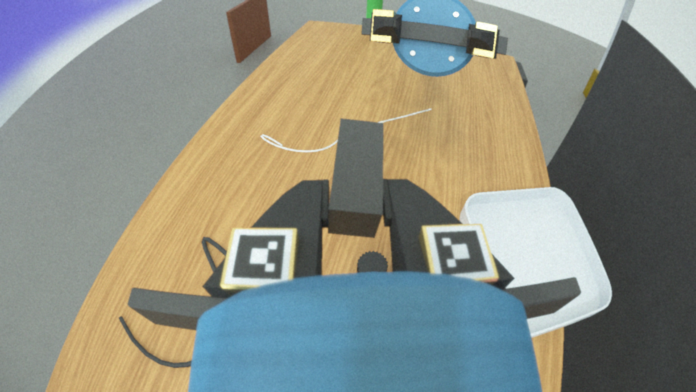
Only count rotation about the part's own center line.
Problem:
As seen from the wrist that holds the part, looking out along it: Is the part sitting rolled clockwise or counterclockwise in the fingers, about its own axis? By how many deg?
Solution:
clockwise, 4 degrees
